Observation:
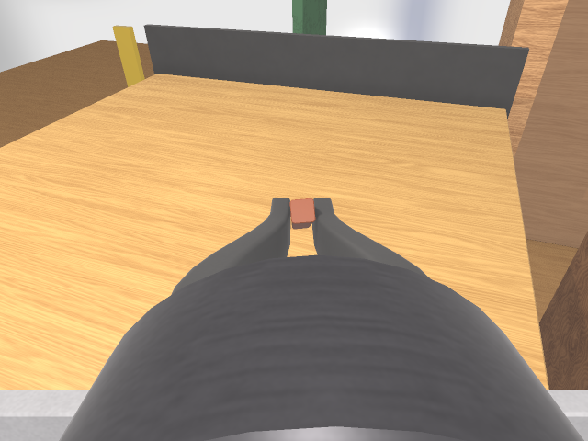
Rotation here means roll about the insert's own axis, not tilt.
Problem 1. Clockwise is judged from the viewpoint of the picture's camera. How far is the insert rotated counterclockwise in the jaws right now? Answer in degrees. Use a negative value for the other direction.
5
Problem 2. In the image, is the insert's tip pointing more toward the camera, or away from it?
Away
